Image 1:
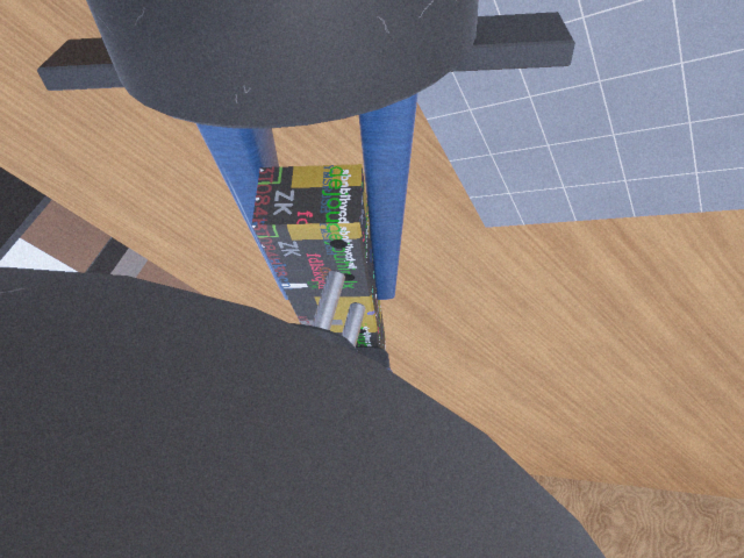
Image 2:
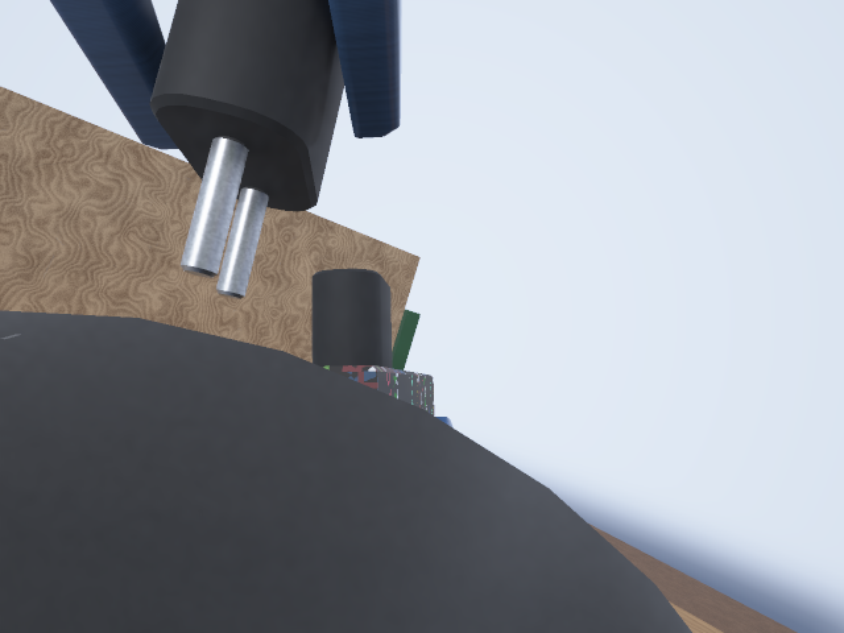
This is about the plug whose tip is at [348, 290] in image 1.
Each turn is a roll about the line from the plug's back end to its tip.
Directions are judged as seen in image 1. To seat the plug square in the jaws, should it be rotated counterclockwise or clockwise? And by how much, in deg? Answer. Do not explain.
clockwise, 11 deg
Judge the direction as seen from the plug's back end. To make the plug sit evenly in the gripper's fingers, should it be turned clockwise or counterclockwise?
clockwise
